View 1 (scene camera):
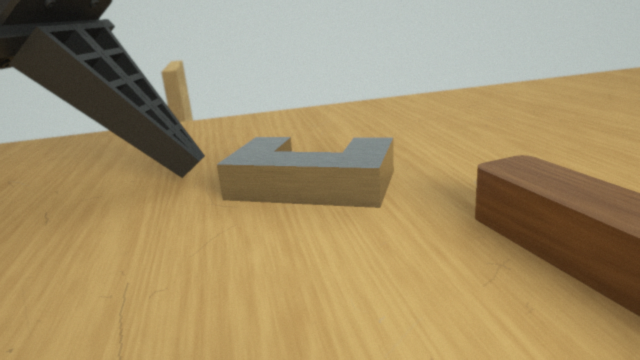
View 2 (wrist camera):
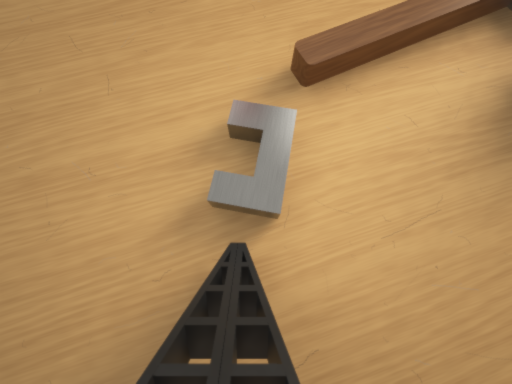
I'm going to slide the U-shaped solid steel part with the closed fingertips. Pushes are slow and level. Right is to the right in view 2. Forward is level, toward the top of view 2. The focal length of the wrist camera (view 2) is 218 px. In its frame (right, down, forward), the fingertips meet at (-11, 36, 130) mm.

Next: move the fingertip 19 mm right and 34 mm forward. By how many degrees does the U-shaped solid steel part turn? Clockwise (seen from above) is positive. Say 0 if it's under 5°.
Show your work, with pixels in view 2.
The push goes from (238, 252) to (269, 196).
In view 2, it goes mostly up.
The center of mass is at (259, 158).
The push's line passes right of the center of mass.
Pushing up, right of the center of mass, turns it counterclockwise.
Answer: -12

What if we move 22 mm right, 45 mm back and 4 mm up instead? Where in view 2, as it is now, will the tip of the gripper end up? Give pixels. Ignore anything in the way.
(278, 342)

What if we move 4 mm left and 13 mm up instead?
(229, 251)
